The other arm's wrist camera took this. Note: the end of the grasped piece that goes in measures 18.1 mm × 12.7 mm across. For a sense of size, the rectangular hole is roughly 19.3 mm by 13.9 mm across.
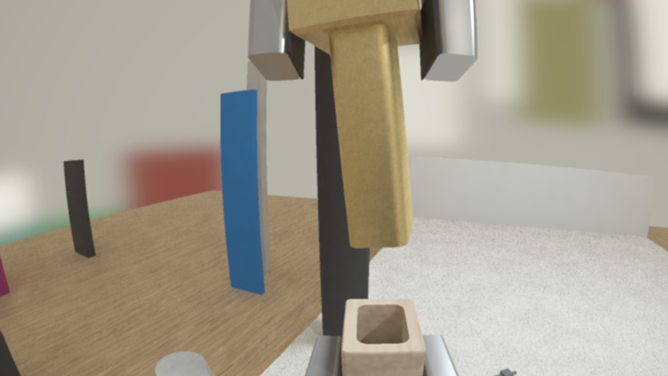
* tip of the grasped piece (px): (383, 234)
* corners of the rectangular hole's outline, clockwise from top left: (357, 304), (403, 304), (410, 343), (355, 344)
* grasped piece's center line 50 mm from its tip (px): (363, 18)
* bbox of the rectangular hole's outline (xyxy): [355, 304, 410, 344]
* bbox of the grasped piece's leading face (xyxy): [347, 222, 413, 248]
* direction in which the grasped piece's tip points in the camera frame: [0.10, 0.97, 0.22]
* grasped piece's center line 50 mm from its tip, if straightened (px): (385, 15)
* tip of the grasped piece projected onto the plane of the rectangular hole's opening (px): (381, 330)
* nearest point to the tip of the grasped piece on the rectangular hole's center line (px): (384, 229)

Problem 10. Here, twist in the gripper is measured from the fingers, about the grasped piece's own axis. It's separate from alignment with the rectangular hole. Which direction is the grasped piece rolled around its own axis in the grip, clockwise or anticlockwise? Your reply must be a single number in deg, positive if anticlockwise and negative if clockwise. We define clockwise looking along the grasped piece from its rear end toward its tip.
-13

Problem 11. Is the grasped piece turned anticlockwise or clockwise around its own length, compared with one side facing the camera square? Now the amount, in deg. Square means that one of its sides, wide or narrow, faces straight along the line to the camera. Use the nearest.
clockwise, 11°

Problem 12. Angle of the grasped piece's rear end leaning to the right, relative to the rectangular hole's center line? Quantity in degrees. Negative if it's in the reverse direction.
-6

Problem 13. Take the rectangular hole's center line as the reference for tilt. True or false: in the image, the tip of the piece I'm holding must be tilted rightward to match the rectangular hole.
False

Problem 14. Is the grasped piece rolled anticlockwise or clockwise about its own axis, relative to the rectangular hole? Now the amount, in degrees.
clockwise, 12°

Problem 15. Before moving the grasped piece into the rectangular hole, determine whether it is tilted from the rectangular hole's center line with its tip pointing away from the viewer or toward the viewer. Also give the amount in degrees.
toward, 2°

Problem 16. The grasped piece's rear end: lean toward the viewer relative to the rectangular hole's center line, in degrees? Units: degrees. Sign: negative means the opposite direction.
-2

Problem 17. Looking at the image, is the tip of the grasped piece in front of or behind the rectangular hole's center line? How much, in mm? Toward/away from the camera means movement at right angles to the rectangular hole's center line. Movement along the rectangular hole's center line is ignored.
in front, 4 mm
